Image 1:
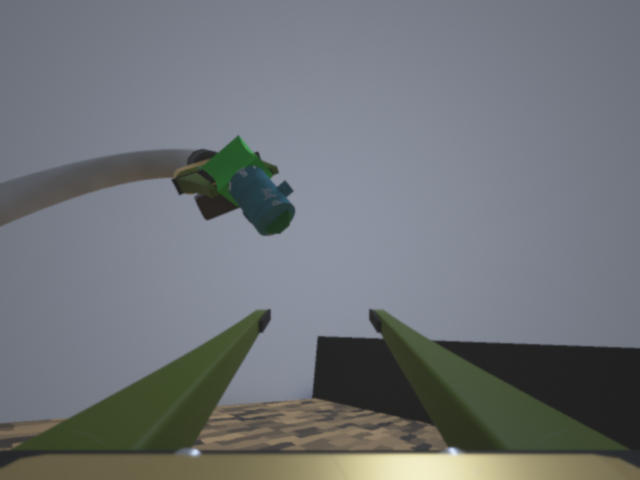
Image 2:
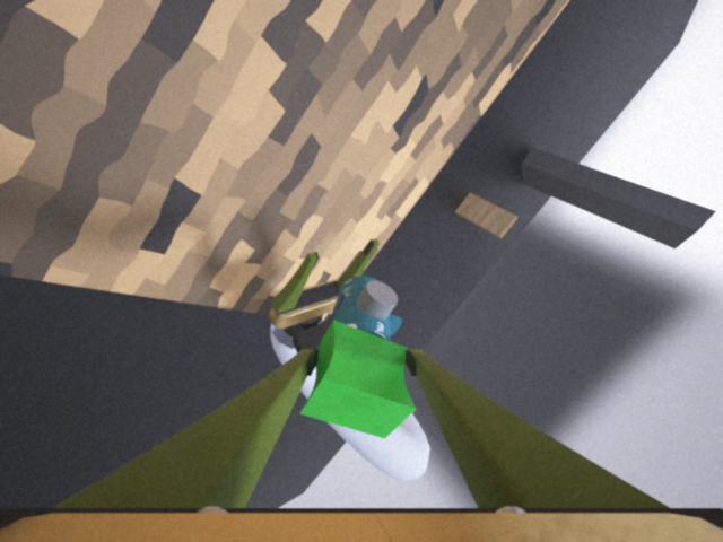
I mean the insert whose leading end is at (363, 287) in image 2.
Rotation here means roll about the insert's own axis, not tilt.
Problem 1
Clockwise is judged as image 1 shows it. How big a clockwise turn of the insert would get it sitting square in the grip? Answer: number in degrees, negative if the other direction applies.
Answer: 26

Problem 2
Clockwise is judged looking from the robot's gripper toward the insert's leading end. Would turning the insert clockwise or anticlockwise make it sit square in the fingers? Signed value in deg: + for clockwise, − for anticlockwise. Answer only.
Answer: -26

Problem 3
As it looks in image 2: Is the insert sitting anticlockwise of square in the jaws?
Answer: No
